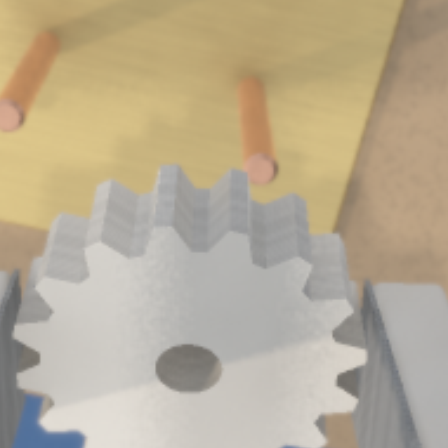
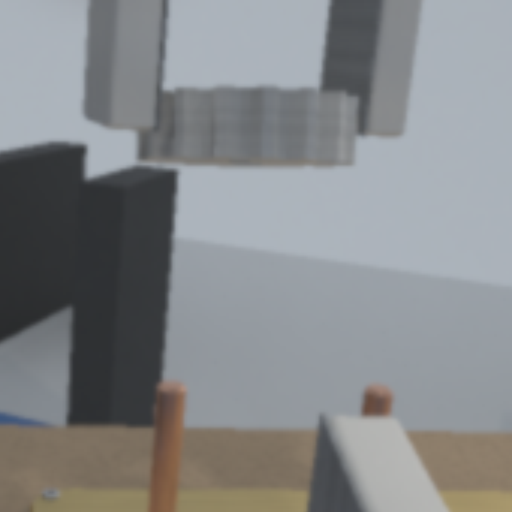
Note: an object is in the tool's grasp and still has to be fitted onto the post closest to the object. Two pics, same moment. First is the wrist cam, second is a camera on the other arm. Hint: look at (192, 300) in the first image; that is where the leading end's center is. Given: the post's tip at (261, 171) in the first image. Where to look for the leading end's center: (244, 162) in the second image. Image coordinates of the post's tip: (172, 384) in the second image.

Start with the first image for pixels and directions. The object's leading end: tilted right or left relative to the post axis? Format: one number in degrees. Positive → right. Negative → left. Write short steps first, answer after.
Leading end at (192, 300)
10 mm back along its center line: (189, 354)
If it were straight, that would be at (191, 342)
The difference has a component of 2.7 px left
At about 8.16 px/mm, that's 2.7 / 8.16 = 0.3 mm
Its tail end leans asin(0.3 / 10) = 2° that way, so its leading end points right
Answer: 2
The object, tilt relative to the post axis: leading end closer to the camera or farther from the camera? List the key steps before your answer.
Leading end at (192, 300)
10 mm back along its center line: (189, 354)
If it were straight, that would be at (191, 342)
The difference has a component of 12.7 px farther from the camera
At about 6.97 px/mm, that's 12.7 / 6.97 = 1.8 mm
Its tail end leans asin(1.8 / 10) = 10° that way, so its leading end points closer to the camera
Answer: closer
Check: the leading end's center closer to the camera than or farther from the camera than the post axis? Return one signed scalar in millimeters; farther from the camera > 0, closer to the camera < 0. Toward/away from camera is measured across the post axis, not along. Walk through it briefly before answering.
The first image: leading end at (192, 300), post at (261, 171)
The second image: leading end at (244, 162), post at (172, 384)
Let g be the gap along the axis, d the offset away from the first image's camera, and s the offset to the right in the first image
s ≈ -11.1 mm
In the first image it looks 15.8 mm out along the axis: 0.39 g + 0.92 d + 0.08 s = 15.8
In the second image it looks 44.9 mm out along the axis: 0.94 g + 0.31 d - 0.16 s = 44.9
Solving: g = 46.4 mm, d = -1.5 mm
Answer: -1.5
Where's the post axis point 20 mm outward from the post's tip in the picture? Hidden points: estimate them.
(267, 220)
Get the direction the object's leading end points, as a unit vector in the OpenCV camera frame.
[0.02, -0.55, 0.84]
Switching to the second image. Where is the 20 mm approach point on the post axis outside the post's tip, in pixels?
(179, 292)
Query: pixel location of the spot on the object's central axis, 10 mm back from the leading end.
(245, 111)
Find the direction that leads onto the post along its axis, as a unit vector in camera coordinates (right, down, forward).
[-0.06, 0.96, 0.27]
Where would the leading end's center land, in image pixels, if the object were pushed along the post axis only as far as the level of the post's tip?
(223, 382)
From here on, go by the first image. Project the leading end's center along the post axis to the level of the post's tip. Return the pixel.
(196, 165)
